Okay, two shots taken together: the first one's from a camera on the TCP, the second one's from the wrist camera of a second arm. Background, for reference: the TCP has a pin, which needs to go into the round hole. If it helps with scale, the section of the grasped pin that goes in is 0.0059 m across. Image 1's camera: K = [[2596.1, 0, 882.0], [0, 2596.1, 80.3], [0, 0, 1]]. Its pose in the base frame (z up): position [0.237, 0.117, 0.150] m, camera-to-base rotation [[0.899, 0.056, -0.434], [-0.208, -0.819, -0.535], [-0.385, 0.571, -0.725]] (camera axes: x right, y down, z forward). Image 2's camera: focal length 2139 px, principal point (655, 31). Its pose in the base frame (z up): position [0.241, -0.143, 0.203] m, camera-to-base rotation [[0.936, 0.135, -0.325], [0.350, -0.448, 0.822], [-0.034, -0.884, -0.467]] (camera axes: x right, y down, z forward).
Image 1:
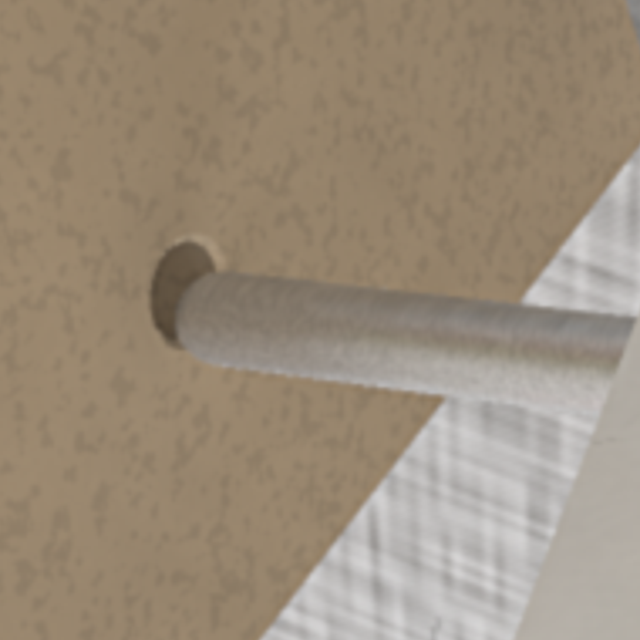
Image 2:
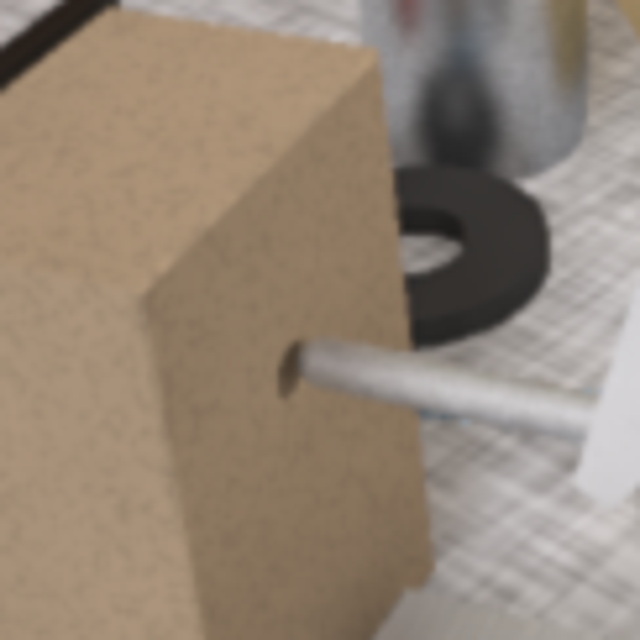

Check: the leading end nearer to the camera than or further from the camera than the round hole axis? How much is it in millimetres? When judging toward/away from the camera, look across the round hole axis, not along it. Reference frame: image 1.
1.6 mm nearer
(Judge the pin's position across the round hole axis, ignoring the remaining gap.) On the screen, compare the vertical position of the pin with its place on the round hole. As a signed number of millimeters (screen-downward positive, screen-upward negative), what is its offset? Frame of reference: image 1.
+1.4 mm
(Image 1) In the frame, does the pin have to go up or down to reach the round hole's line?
It has to go up in the frame.
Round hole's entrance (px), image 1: (190, 292)
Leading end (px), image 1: (187, 314)
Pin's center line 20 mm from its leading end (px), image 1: (452, 346)
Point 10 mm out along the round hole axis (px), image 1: (317, 306)
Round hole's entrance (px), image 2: (293, 371)
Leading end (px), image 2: (302, 358)
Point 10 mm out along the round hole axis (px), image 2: (371, 388)
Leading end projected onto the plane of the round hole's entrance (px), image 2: (292, 356)
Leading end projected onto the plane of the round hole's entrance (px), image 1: (170, 311)
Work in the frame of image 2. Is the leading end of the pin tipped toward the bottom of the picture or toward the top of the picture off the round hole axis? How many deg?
0°
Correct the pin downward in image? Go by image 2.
Yes
